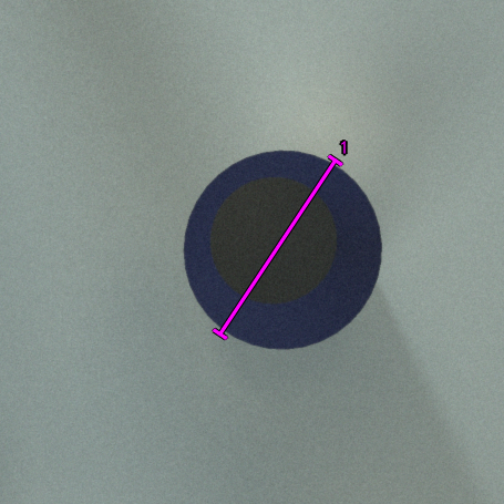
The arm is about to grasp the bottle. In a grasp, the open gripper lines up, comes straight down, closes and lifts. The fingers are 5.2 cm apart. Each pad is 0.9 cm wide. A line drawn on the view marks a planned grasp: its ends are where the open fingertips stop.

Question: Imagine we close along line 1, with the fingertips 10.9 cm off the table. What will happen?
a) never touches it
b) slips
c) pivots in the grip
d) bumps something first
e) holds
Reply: e
